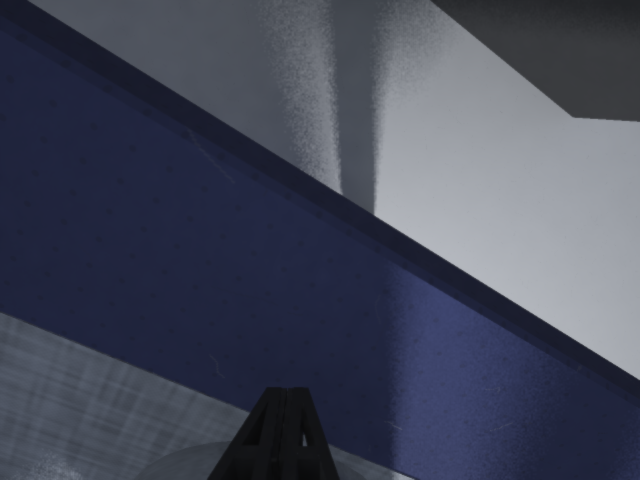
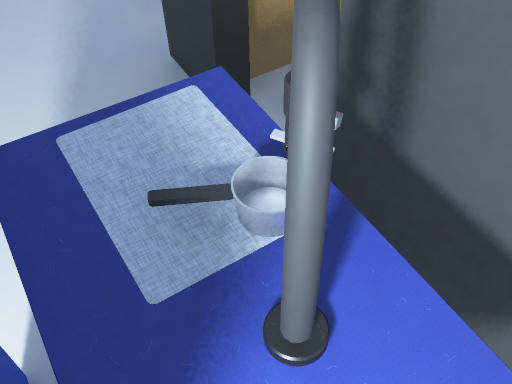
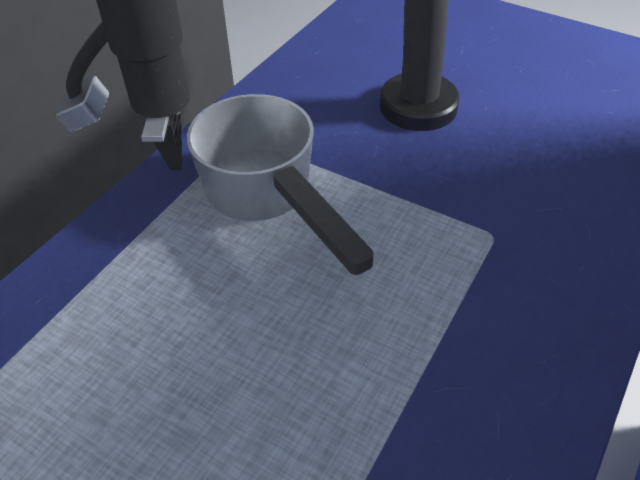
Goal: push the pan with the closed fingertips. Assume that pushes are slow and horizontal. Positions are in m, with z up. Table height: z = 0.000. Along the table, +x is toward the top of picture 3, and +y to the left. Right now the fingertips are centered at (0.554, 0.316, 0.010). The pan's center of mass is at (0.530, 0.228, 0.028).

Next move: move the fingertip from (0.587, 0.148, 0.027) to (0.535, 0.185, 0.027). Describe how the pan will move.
It slides, and turns clockwise by about 20° (seen from above).
